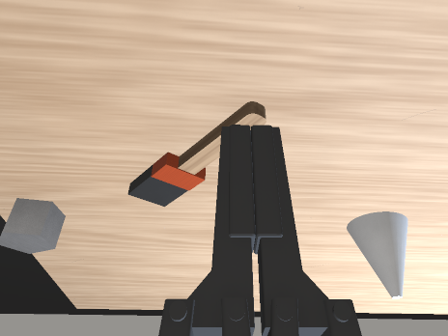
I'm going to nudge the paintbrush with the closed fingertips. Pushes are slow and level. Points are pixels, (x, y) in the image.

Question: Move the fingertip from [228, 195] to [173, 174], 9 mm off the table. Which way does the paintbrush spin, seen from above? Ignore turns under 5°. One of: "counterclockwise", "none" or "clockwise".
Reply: clockwise
